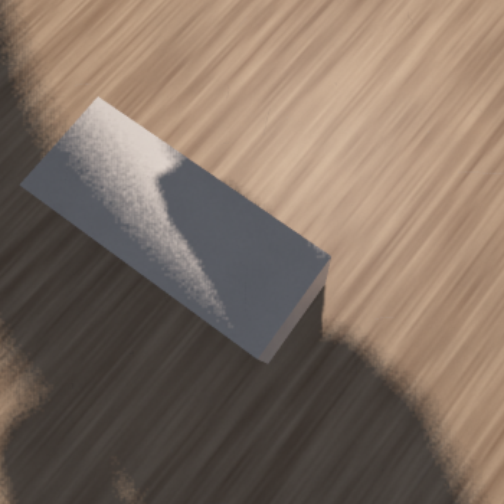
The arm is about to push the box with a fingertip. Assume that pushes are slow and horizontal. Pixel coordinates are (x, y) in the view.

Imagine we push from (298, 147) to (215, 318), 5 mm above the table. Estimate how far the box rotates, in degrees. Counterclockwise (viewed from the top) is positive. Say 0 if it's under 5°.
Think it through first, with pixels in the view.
In the view, it goes mostly down.
The center of mass is at (188, 239). Projected to the push's height, it's at (199, 251).
The push's line passes right of the center of mass.
Pushing down, right of the center of mass, turns it clockwise.
Answer: -42
